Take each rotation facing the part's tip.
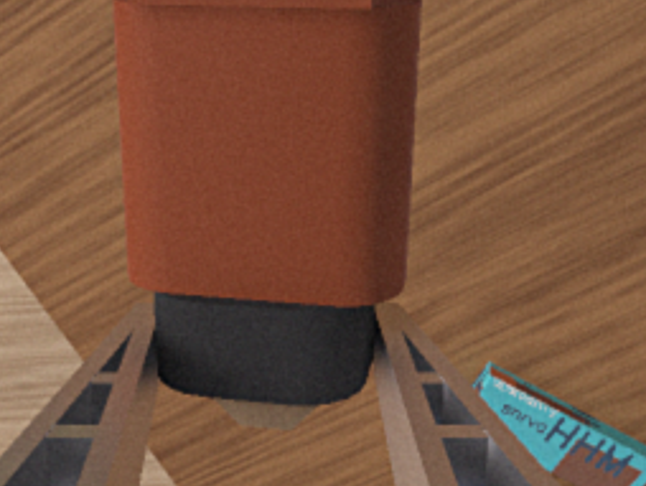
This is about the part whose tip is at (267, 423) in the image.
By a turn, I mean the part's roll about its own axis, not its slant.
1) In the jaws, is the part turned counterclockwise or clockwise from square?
counterclockwise
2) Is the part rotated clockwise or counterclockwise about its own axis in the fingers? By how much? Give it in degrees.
counterclockwise, 12 deg
